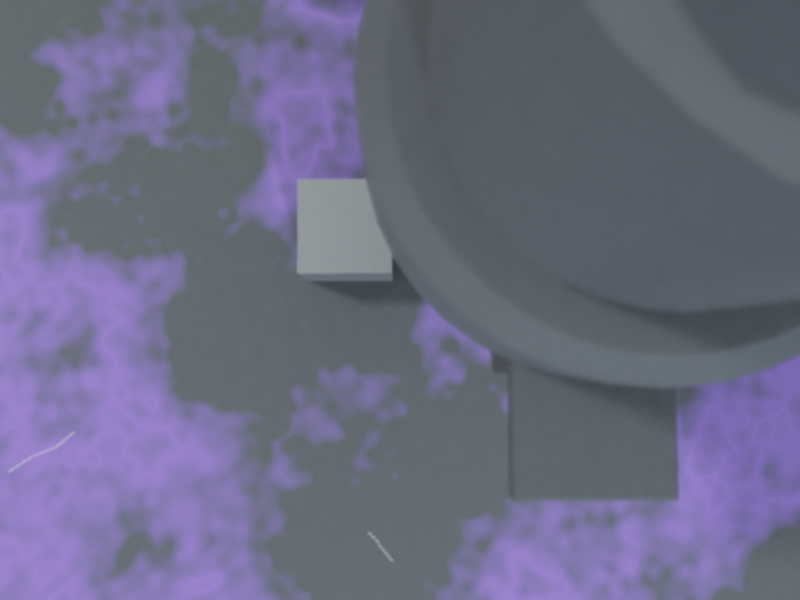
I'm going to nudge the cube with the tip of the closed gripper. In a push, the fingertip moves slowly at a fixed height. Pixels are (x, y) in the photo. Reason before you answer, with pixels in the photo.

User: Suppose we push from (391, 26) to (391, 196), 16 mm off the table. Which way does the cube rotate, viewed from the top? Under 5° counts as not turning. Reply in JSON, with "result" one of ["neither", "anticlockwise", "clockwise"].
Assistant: Center of mass: (347, 232)
Looking along the push, its line passes 11 mm left of the center of mass.
Pushing on the left turns it clockwise.
Answer: {"result": "clockwise"}
